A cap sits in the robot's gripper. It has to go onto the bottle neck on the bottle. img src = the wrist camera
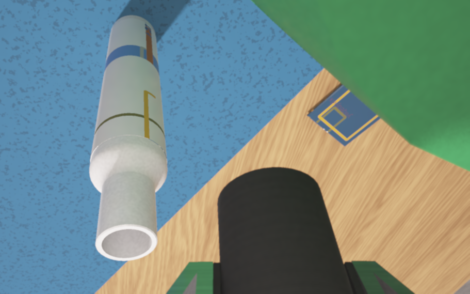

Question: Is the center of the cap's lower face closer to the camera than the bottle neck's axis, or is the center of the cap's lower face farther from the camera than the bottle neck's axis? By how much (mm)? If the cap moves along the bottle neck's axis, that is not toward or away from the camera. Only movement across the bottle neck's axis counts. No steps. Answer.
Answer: 19.6 mm closer
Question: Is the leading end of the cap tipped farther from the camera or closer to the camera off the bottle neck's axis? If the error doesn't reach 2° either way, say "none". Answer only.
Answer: Closer
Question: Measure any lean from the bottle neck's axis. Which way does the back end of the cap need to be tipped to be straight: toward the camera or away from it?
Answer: The back end needs to be tipped toward the camera.
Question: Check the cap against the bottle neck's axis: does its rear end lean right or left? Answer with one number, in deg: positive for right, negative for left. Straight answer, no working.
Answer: -8
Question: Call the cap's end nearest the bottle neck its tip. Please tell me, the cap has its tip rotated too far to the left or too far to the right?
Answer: Too far to the right.
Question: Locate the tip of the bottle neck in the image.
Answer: (127, 244)
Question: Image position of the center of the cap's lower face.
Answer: (268, 200)
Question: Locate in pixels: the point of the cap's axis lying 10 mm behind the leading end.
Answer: (277, 253)
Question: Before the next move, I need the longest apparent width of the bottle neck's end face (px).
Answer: 62
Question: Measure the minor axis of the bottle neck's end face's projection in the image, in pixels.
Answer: 35
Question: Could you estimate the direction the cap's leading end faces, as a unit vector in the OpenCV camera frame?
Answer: [-0.05, -0.69, 0.72]
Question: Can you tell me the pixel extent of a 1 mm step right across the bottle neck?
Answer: 4.7
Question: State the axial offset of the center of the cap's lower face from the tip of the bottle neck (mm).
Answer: 9.8
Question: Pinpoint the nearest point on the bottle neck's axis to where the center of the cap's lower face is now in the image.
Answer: (125, 286)
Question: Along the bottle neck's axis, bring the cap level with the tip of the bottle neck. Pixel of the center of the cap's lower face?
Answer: (254, 161)
